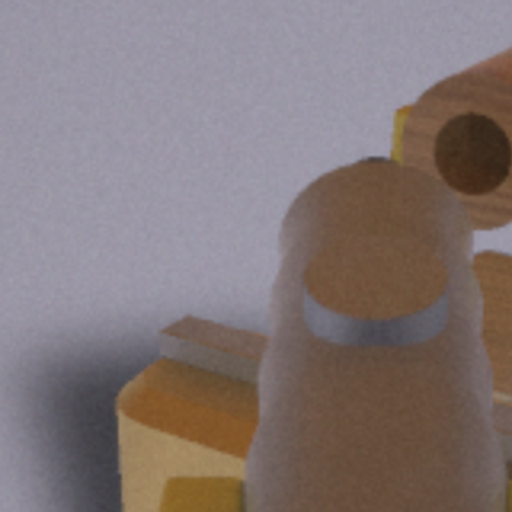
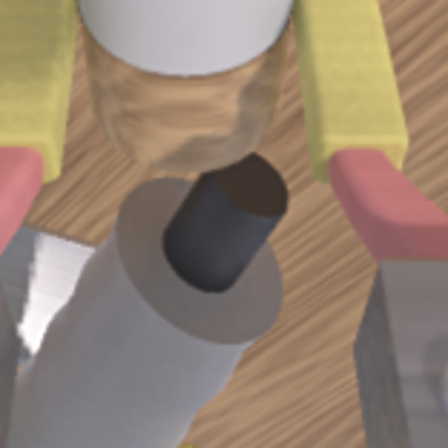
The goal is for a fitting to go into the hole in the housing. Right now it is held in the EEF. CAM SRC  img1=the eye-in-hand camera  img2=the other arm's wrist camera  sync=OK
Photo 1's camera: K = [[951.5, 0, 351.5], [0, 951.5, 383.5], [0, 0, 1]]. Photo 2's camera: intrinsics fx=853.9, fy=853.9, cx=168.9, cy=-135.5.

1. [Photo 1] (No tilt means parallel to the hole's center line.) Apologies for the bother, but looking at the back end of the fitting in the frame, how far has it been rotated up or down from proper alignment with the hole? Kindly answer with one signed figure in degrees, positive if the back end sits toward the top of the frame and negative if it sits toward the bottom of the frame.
-12°

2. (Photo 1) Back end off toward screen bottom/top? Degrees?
Toward screen bottom, 12°

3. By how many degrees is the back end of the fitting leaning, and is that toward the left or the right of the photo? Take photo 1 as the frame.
25°, toward the right.

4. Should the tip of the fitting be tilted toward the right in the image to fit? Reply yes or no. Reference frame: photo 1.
yes

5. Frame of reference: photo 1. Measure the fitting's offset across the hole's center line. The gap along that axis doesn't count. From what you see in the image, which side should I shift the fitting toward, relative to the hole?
The right

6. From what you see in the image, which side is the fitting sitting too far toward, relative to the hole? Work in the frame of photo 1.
The left

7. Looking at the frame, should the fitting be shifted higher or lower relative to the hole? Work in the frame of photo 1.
Higher

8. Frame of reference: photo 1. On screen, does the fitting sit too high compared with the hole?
No
